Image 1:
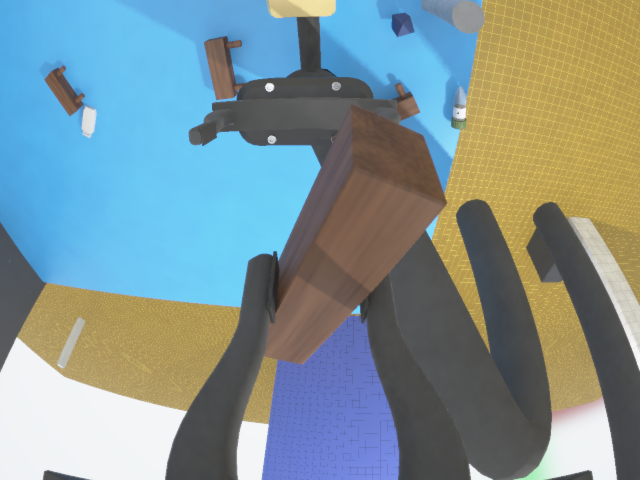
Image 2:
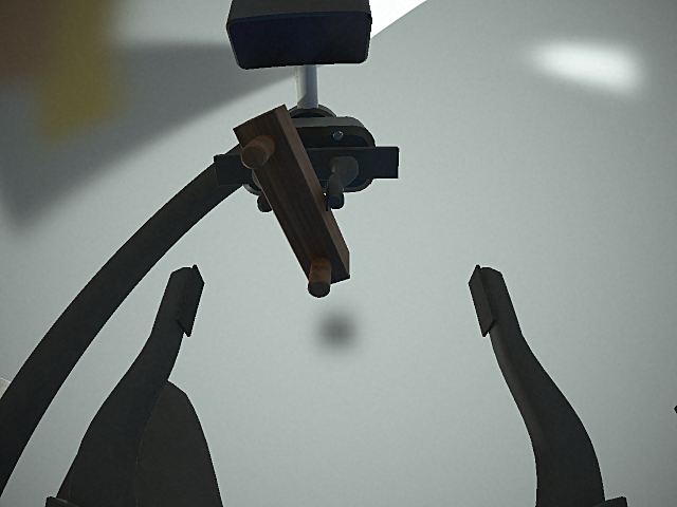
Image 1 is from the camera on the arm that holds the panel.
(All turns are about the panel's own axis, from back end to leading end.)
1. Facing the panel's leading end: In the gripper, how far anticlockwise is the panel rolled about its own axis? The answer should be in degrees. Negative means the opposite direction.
20
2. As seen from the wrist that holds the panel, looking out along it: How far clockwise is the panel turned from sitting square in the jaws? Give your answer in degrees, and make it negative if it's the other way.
20
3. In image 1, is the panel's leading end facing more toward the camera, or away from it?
Away
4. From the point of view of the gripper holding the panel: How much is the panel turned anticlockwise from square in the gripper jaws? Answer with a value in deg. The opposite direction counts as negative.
-20
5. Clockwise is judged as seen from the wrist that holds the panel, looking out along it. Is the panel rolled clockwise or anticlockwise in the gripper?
Clockwise
